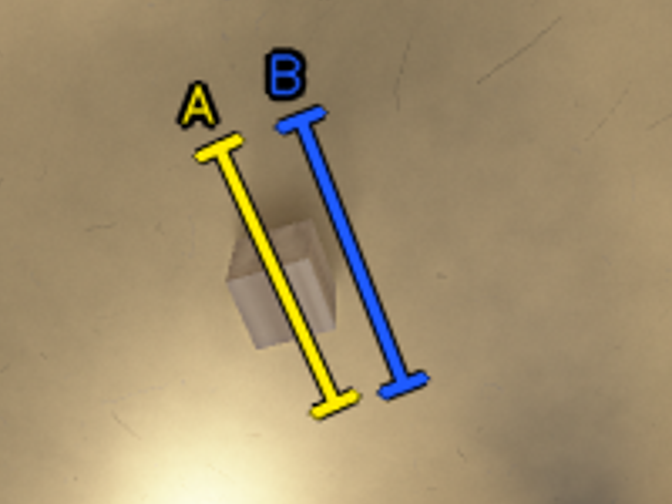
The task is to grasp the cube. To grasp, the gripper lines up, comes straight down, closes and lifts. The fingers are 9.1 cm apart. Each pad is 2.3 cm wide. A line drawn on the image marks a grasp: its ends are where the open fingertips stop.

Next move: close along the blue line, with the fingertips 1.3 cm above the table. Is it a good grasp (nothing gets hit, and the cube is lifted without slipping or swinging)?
No.
